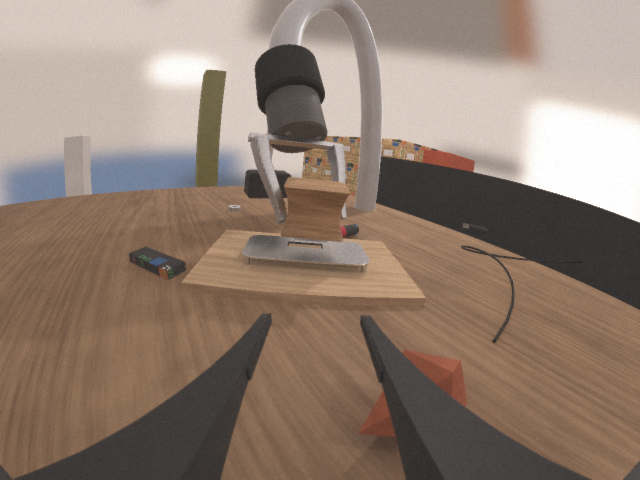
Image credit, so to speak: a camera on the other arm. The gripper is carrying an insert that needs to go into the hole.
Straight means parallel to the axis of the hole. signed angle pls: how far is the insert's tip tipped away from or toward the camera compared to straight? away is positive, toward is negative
+3.7°

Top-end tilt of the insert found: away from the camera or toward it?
The top end is tilted 3.7° toward the camera.

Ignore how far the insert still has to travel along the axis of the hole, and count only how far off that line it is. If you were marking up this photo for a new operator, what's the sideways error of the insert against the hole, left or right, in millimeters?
Right, 4.5 mm

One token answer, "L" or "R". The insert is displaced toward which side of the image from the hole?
R

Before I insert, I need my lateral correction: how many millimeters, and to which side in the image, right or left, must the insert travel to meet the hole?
4.5 mm, left

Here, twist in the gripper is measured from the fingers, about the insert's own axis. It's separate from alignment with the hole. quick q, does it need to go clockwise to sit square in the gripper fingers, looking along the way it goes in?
no
